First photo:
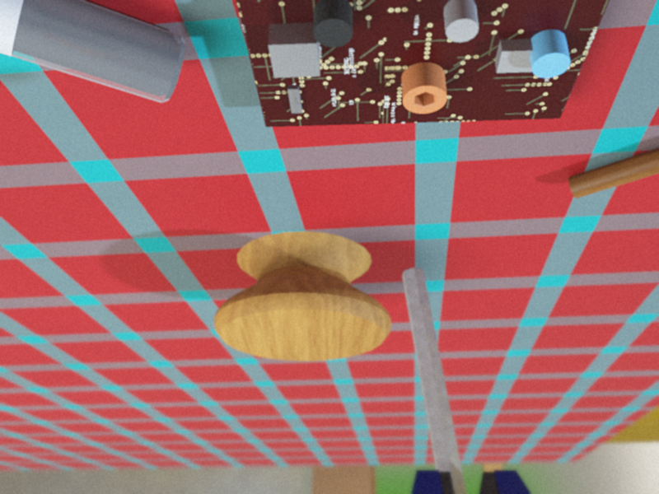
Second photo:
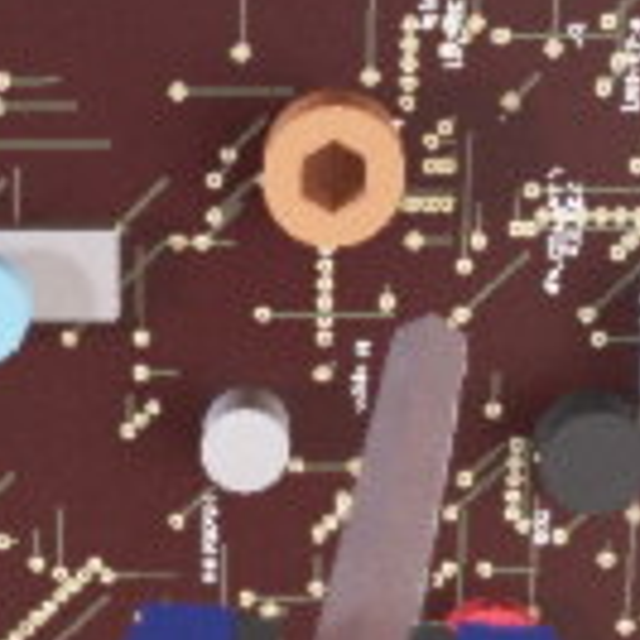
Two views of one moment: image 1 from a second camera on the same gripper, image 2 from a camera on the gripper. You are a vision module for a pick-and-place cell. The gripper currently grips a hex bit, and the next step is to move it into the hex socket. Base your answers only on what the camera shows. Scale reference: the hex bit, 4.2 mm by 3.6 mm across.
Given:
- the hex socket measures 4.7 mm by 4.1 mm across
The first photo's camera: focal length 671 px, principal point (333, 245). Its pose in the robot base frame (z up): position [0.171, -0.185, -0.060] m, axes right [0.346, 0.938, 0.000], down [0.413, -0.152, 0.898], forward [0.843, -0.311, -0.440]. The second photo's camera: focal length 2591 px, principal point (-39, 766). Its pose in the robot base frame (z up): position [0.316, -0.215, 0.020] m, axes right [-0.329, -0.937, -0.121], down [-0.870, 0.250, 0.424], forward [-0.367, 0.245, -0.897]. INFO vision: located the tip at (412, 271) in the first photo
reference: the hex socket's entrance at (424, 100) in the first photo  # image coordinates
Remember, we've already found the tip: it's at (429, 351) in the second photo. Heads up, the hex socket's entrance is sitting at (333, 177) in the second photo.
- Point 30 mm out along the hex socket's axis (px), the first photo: (434, 230)
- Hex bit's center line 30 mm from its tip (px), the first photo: (443, 440)
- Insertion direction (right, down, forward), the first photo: [0.00, -0.90, 0.44]
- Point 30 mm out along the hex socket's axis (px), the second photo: (338, 301)
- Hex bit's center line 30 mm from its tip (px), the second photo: (376, 594)
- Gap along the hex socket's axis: 38.4 mm
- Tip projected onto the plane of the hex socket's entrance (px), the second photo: (404, 182)
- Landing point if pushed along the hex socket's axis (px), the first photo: (402, 99)
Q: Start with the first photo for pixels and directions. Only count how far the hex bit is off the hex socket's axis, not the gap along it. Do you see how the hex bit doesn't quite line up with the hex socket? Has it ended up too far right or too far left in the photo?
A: It's ended up too far left.
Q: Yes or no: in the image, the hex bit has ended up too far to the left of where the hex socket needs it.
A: Yes
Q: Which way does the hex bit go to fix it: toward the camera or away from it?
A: Away from the camera, 0.7 mm.
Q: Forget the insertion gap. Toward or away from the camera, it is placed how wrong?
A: Too much toward the camera
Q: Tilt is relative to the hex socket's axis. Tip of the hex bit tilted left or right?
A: Left
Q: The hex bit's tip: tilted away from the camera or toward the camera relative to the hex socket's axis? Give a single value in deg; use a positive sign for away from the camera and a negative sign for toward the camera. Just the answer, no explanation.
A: 2
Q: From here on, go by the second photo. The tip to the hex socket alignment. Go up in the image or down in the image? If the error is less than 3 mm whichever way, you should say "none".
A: none
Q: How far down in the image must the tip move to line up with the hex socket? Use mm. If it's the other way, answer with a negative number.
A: -0.2
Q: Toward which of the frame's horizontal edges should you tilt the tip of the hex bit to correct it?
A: Toward the bottom edge
